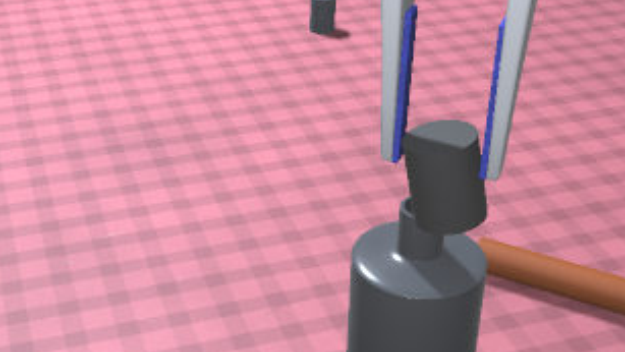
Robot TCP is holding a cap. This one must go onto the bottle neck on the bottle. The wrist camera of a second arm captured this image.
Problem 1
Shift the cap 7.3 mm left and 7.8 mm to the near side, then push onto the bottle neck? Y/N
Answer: No. That move goes the wrong way. Tilt the cap's upper end 12° right, pivoting on its leading end. Shift the cap 7.3 mm left and 7.8 mm to the far side. Then push it straight on.
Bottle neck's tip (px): (423, 206)
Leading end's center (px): (450, 216)
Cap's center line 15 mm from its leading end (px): (443, 165)
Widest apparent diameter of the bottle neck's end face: 47 px
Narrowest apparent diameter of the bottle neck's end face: 25 px
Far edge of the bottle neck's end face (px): (424, 194)
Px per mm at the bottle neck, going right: 3.8
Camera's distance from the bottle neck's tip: 27.3 cm
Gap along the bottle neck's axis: 2.9 mm
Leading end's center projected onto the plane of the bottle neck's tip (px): (449, 225)
